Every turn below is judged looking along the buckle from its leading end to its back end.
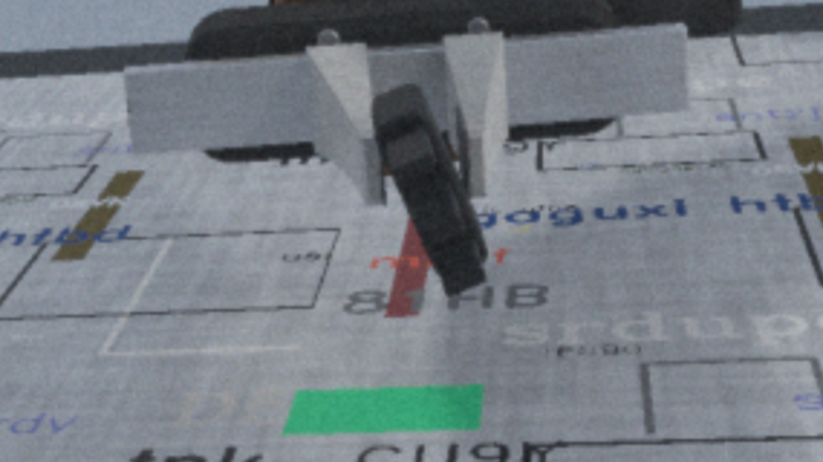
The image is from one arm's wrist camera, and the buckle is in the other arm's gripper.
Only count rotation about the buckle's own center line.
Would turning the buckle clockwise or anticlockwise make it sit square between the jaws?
Clockwise
